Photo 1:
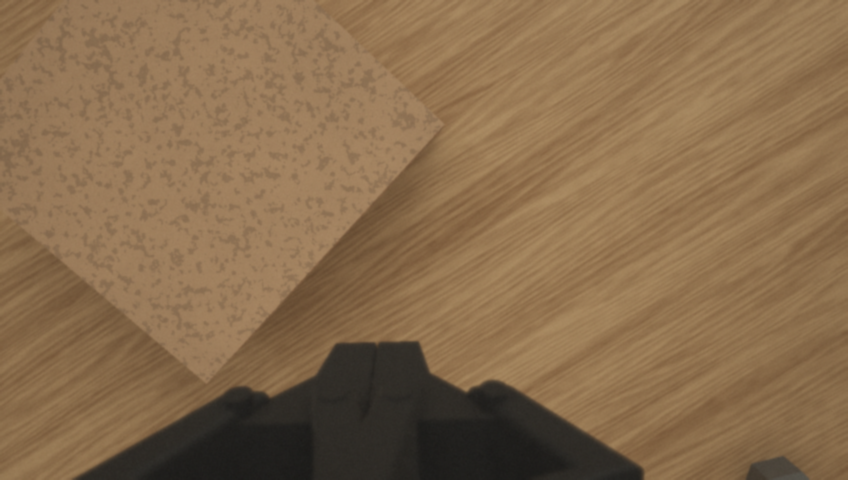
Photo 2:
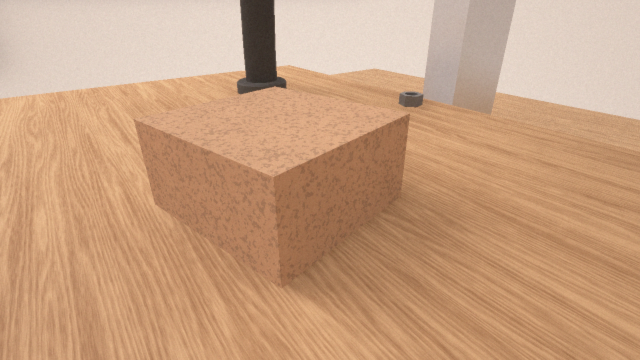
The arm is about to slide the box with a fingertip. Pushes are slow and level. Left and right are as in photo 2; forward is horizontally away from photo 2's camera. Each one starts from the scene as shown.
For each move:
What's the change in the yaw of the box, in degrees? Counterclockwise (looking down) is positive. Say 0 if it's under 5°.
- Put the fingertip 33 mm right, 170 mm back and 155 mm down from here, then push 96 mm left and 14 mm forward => -32
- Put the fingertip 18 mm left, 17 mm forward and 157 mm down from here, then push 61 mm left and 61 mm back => 30
